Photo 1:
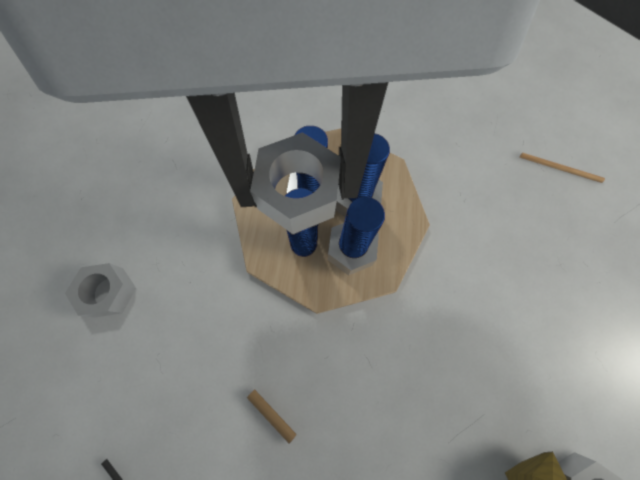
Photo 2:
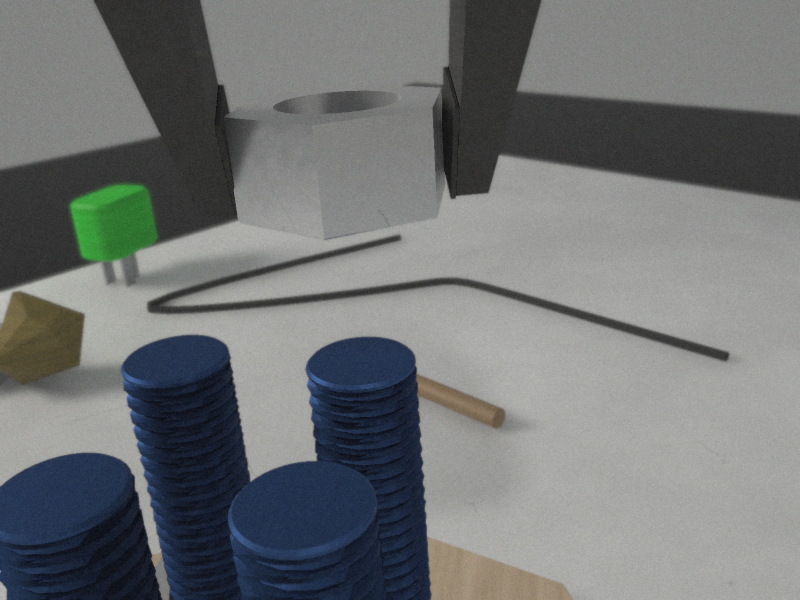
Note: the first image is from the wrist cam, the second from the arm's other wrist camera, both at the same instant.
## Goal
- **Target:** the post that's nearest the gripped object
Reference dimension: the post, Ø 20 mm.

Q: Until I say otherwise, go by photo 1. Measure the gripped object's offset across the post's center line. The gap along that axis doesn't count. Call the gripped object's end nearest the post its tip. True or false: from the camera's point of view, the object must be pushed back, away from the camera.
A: True
